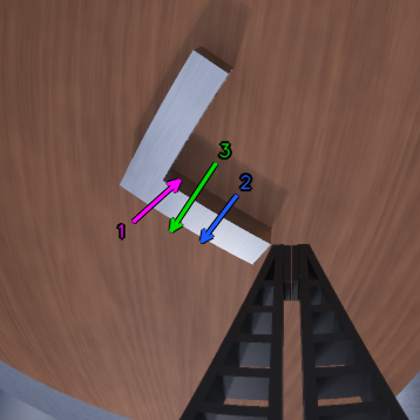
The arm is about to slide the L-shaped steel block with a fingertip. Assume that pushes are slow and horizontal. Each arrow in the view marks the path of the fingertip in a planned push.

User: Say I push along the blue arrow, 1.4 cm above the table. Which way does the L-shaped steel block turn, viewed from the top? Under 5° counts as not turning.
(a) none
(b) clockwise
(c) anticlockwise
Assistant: b
